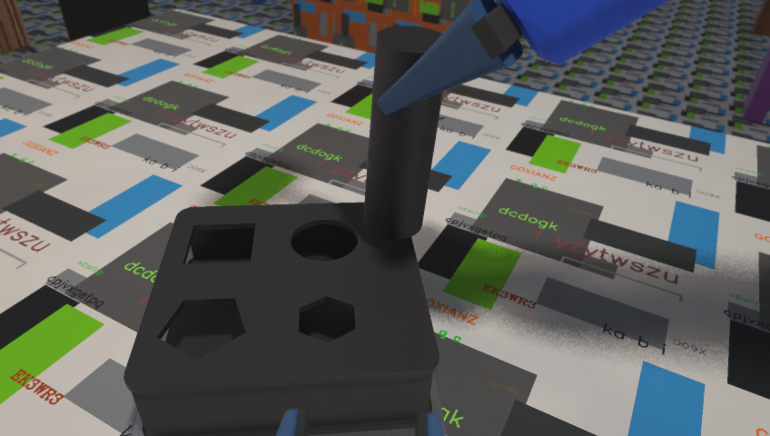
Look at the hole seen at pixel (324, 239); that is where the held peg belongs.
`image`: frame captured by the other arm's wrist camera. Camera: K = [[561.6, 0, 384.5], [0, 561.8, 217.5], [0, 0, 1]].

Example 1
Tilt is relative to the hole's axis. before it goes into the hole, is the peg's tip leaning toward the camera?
no

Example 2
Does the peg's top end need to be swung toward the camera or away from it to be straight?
The top end needs to be swung away from the camera.

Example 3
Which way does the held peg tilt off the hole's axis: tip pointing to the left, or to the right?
left

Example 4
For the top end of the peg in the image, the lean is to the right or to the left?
right

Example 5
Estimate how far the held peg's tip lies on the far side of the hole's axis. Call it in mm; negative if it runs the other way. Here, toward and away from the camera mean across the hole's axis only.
4.2
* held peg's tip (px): (392, 220)
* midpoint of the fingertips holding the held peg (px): (401, 93)
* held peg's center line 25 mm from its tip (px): (397, 179)
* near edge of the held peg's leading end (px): (394, 239)
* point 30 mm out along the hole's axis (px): (323, 190)
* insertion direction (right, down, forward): [-0.04, 0.81, 0.58]
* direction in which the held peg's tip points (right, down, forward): [-0.08, 0.79, 0.61]
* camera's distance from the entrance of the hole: 28.9 cm
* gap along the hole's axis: 9.8 mm
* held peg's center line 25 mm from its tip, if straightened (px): (395, 178)
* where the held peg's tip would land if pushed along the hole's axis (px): (392, 235)
